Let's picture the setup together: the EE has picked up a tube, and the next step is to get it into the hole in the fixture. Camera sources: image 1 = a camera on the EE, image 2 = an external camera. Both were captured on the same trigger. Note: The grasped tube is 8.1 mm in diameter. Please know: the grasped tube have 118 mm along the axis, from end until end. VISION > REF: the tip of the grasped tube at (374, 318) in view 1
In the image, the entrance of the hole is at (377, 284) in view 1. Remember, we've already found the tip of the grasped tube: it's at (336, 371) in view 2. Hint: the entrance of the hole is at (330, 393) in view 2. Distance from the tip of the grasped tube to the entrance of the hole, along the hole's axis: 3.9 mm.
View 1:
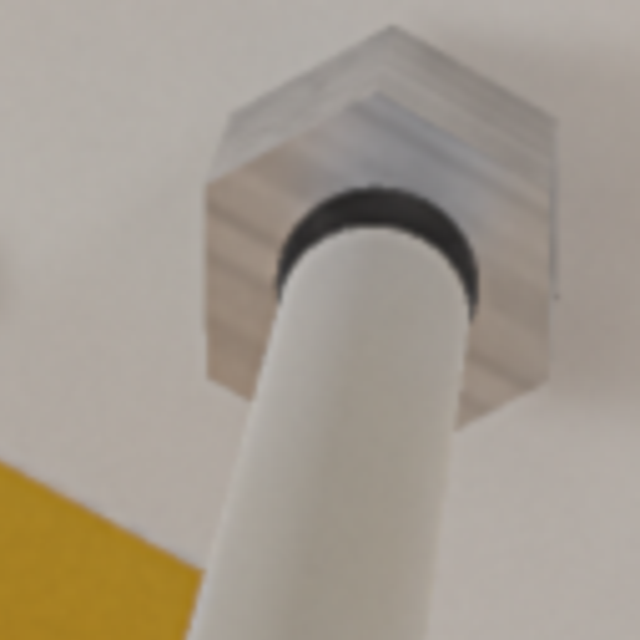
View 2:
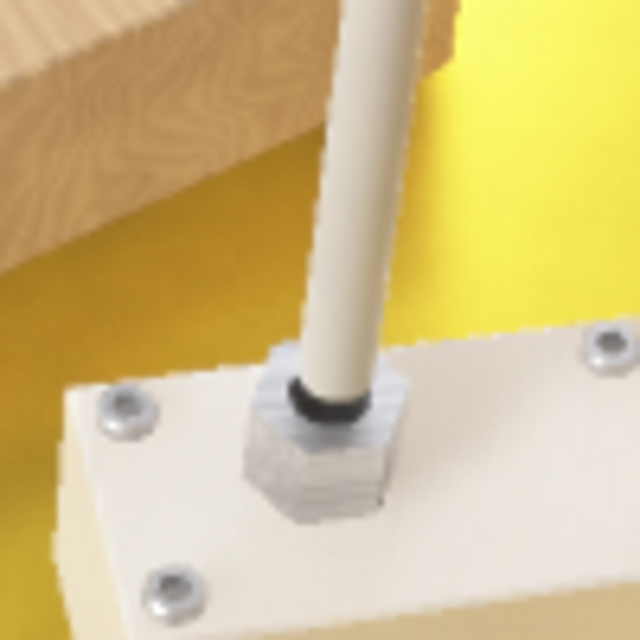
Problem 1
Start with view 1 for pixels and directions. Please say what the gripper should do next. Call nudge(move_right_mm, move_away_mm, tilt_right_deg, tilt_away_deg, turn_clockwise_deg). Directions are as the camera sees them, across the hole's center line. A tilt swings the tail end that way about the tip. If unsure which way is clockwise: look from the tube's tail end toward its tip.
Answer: nudge(-0.2, -0.3, 0, 0, 0)
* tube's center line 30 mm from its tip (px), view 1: (322, 571)
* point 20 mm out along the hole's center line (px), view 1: (345, 437)
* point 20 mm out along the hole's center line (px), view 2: (347, 268)
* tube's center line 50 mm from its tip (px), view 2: (381, 37)
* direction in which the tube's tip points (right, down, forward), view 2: [-0.11, 0.70, 0.70]
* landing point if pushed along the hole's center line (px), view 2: (333, 395)
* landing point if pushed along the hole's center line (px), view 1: (379, 291)
